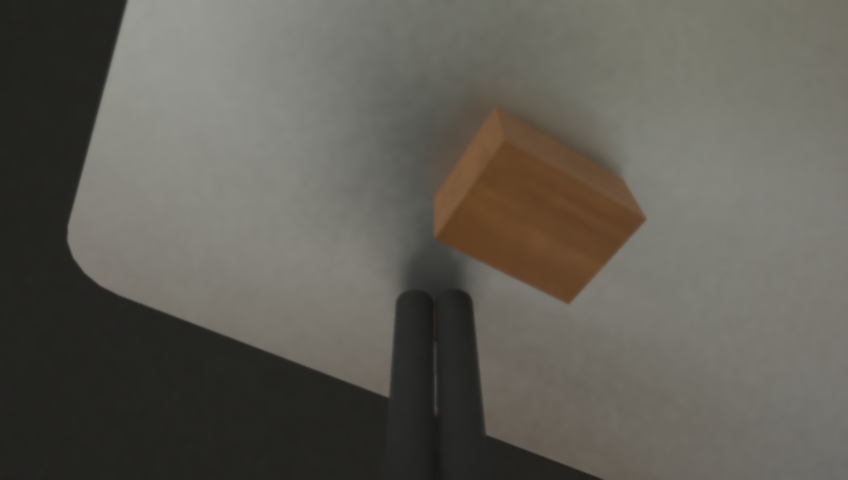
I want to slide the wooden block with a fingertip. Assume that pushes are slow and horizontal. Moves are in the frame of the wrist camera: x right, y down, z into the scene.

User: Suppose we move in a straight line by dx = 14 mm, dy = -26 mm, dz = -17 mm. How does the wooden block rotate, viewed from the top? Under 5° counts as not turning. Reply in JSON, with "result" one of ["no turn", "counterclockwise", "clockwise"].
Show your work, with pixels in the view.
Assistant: The push goes from (434, 319) to (509, 193).
In the view, it goes mostly up.
The center of mass is at (533, 208). Projected to the push's height, it's at (531, 203).
The push's line passes left of the center of mass.
Pushing up, left of the center of mass, turns it clockwise.
Answer: {"result": "clockwise"}
